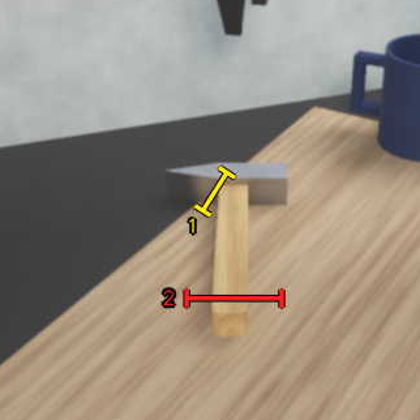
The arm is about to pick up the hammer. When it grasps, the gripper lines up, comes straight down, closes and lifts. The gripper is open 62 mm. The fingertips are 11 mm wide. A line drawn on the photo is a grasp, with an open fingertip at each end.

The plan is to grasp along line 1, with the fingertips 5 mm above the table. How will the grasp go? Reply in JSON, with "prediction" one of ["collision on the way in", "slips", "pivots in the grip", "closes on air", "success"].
{"prediction": "success"}
